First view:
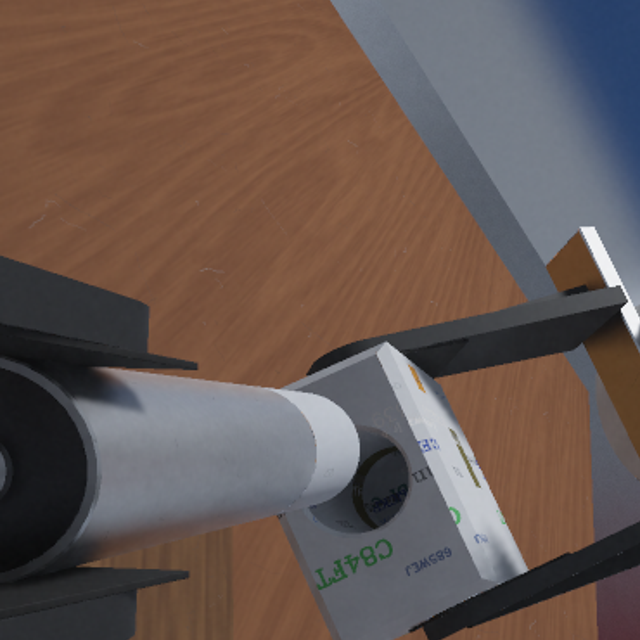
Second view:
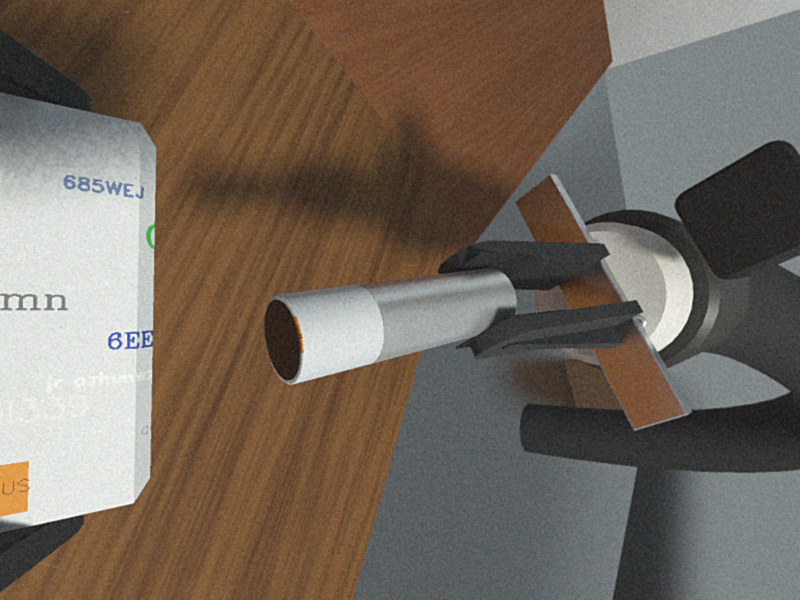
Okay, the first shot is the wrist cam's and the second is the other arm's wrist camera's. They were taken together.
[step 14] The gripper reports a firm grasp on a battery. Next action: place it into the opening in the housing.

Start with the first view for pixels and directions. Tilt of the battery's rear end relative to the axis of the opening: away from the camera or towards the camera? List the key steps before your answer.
Tip at [301, 449]
50 mm back along its center line: [97, 462]
If it were straight, that would be at [80, 389]
The difference has a component of 36.6 px towards the camera
At about 10.71 px/mm, that's 36.6 / 10.71 = 3.4 mm
Its rear end leans asin(3.4 / 50) = 4° that way, so its tip points away from the camera
=> towards
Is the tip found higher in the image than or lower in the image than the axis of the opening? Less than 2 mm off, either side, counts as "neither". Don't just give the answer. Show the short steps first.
Tip at [301, 449], opening at [354, 481]
Gap along the axis ≈ 24.5 mm
Pushed straight in, it lands at [355, 464]
Its miss has a component of 16.6 px up in the image
Scale that way ≈ 5.28 px/mm
Offset = 16.6 / 5.28 = 3.1 mm
=> higher
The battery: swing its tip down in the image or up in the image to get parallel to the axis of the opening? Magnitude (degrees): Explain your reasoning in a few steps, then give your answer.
Tip at [301, 449]
50 mm back along its center line: [97, 462]
If it were straight, that would be at [80, 389]
The difference has a component of 67.4 px down in the image
At about 10.55 px/mm, that's 67.4 / 10.55 = 6.4 mm
Its rear end leans asin(6.4 / 50) = 7° that way, so its tip points up in the image
=> down, 7°
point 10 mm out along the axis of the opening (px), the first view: [334, 476]
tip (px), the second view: [280, 340]
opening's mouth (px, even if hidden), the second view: [139, 328]
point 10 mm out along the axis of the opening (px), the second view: [202, 327]
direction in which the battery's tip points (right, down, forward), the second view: [-0.78, 0.13, -0.62]
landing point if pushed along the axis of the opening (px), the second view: [140, 345]
